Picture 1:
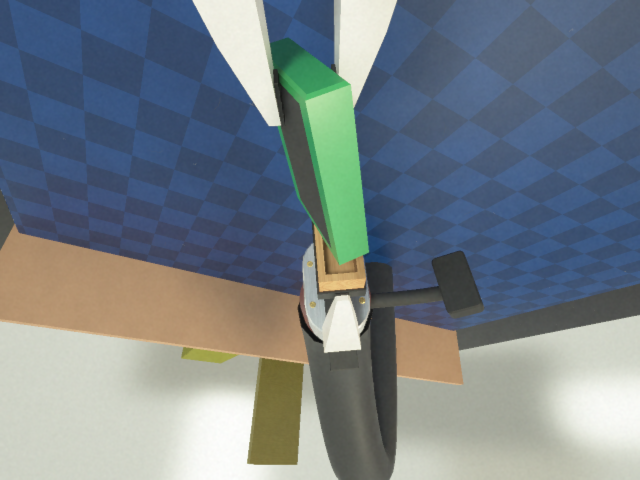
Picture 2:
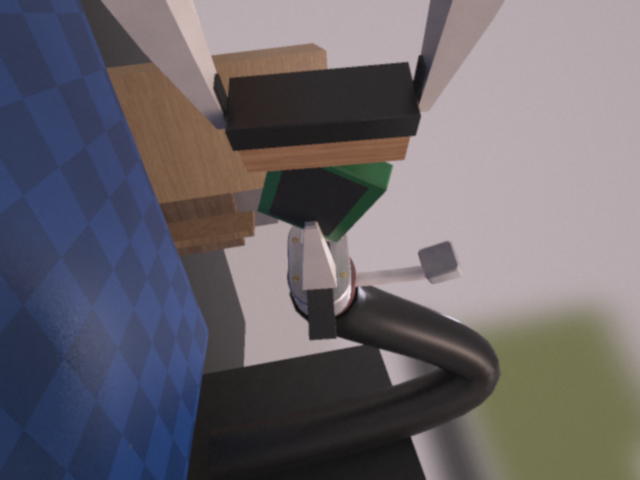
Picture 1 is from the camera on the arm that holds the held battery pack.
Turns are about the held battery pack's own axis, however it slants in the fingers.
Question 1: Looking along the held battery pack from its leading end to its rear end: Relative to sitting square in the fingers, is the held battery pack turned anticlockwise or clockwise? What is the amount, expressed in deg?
Clockwise, 19°

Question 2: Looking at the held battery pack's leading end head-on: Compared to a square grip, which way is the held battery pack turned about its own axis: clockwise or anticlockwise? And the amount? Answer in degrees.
Clockwise, 19°
